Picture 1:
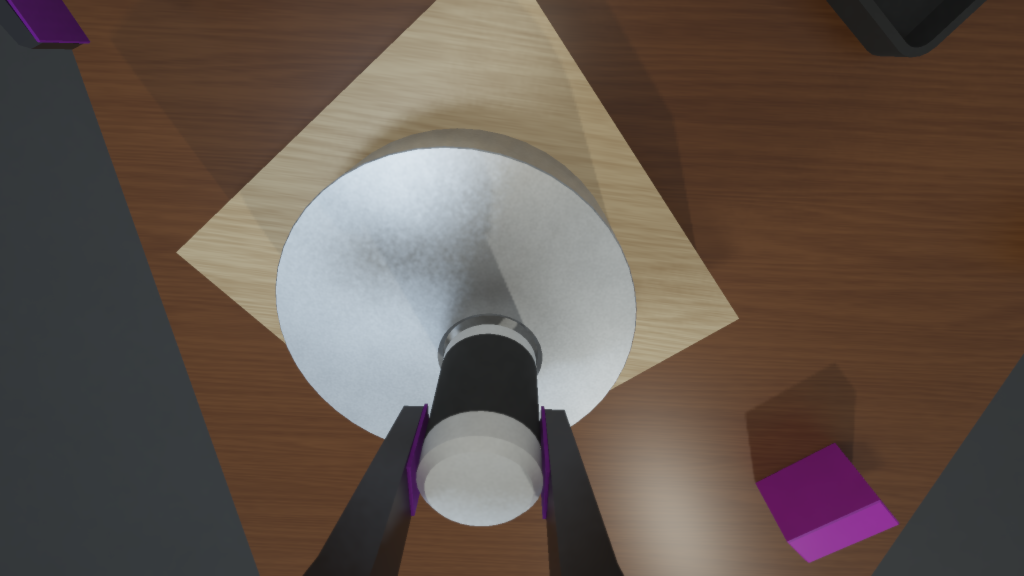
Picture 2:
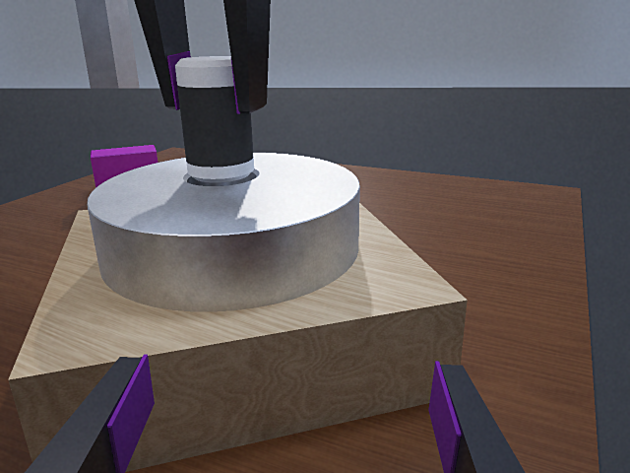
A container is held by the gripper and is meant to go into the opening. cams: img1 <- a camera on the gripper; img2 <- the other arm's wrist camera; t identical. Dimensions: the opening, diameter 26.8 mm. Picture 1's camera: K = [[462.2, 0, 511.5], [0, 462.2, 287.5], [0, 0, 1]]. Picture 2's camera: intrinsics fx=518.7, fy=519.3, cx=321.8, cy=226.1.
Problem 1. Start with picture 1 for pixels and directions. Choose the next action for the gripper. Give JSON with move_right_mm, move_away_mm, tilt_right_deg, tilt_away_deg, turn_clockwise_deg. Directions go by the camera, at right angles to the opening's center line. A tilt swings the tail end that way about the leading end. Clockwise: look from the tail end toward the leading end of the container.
{"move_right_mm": -0.1, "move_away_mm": -0.1, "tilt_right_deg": 0, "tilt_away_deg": 0, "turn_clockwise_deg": 0}
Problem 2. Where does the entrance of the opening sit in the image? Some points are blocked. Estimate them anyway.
[490, 358]
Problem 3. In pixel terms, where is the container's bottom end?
[490, 359]
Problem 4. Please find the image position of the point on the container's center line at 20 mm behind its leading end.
[485, 408]
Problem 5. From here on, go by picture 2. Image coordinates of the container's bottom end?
[221, 174]
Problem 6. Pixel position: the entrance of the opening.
[221, 175]
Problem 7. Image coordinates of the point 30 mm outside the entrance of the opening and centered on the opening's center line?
[214, 96]
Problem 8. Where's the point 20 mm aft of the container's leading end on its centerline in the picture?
[217, 123]
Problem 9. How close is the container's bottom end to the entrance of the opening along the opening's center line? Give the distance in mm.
0.2 mm
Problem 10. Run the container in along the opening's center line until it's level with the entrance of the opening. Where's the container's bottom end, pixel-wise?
[221, 175]
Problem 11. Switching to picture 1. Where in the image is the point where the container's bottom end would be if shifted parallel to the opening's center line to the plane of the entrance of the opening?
[490, 358]
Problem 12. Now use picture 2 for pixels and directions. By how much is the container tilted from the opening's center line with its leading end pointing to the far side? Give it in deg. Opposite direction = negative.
0
